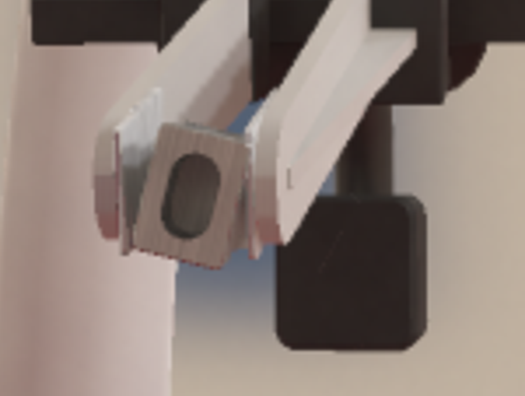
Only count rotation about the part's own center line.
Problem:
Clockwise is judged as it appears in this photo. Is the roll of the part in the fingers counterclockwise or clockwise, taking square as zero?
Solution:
clockwise
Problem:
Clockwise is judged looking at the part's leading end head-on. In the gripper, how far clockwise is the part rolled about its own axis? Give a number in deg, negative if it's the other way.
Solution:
13
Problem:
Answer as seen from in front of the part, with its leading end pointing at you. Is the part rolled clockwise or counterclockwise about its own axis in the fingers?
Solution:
clockwise
